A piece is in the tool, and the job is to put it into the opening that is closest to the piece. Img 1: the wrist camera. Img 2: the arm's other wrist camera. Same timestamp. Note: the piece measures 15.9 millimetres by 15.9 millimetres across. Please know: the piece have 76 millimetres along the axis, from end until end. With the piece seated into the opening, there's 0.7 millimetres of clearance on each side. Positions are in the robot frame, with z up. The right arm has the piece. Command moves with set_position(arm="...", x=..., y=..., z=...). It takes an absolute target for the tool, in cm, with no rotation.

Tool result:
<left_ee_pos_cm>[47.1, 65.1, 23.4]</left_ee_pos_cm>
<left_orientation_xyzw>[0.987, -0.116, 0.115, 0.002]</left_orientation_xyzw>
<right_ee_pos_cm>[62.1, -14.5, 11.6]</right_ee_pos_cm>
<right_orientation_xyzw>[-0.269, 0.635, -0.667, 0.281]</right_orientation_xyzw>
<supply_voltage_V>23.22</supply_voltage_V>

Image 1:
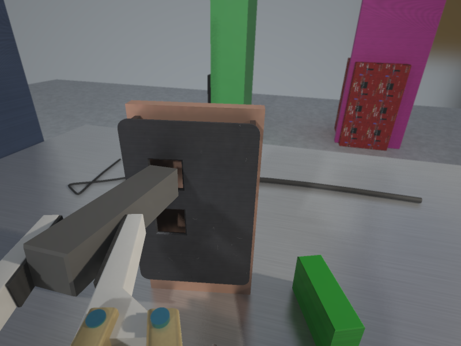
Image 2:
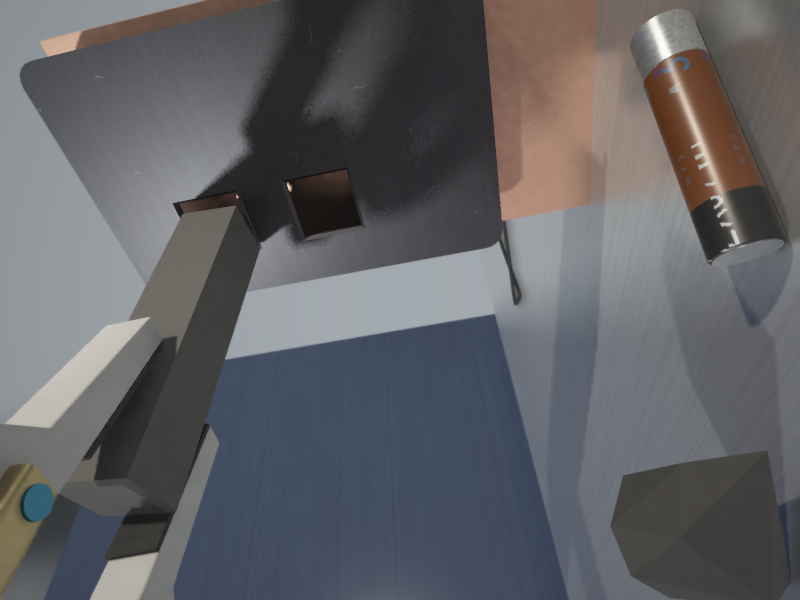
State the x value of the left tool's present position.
47.1
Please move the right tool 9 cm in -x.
set_position(arm="right", x=53.1, y=-14.5, z=11.6)
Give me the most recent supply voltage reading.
23.22 V
